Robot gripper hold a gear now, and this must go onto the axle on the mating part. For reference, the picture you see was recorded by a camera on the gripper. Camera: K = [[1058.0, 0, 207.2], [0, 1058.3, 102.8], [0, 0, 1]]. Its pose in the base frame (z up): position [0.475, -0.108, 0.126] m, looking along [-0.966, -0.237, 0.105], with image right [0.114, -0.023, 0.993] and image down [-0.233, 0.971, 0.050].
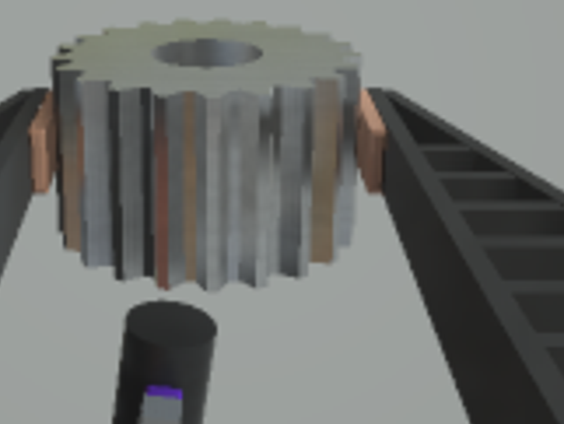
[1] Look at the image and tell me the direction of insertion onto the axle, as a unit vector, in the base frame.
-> [-0.52, 0.85, -0.05]
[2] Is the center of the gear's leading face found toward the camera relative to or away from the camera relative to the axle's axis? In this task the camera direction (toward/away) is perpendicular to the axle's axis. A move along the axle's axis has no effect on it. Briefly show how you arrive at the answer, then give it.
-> Leading end at (206, 223), axle at (171, 323)
Gap along the axis ≈ 10.8 mm
Pushed straight on, it lands at (194, 305)
Its miss has a component of 20.3 px away from the camera
Scale that way ≈ 4.13 px/mm
Offset = 20.3 / 4.13 = 4.9 mm
So: Away
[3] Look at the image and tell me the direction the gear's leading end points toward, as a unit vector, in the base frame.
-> [-0.51, 0.86, 0.08]
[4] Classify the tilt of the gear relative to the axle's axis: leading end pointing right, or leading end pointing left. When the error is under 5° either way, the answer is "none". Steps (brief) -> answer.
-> Leading end at (206, 223)
20 mm back along its center line: (206, 58)
If it were straight, that would be at (230, 59)
The difference has a component of 24.0 px left
At about 8.98 px/mm, that's 24.0 / 8.98 = 2.7 mm
Its tail end leans asin(2.7 / 20) = 8° that way, so its leading end points right
So: Right
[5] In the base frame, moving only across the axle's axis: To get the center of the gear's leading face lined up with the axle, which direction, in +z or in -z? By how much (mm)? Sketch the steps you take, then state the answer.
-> Move right ≈ -2.4 mm, along [0.09, 0.12, 0.99]
Move away from the camera ≈ -4.9 mm, along [-0.85, -0.51, 0.13]
z: -2.4 × 0.99 + -4.9 × 0.13 = -3.0 mm
So: 3.0 mm -z
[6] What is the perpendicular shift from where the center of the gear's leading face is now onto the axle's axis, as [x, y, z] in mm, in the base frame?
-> [4.0, 2.2, -3.1]
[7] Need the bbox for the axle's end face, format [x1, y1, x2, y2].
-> [125, 300, 217, 347]
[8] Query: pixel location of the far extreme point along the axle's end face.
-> (174, 301)
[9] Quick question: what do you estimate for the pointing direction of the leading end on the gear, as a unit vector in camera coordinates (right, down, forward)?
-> [0.00, 0.96, 0.30]
